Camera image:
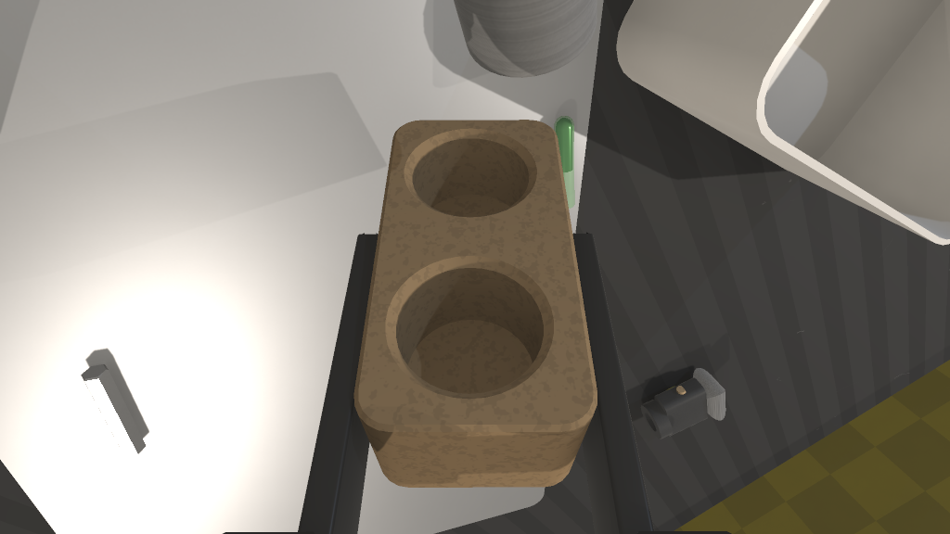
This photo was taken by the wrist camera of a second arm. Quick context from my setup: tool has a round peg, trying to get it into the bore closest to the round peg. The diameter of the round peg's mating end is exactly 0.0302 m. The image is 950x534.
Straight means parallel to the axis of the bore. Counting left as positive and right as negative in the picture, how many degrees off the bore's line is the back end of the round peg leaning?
11°

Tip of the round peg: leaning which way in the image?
Right

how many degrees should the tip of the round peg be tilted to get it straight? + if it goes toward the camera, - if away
+16°

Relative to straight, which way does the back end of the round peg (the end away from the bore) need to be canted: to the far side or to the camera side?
Far side

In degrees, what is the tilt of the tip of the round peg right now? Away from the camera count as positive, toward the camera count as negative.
+16°

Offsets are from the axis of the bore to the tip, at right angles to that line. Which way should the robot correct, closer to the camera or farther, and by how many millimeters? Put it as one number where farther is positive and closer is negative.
-10 mm

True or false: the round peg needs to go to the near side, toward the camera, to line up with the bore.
True

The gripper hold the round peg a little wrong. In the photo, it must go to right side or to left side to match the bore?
Left side
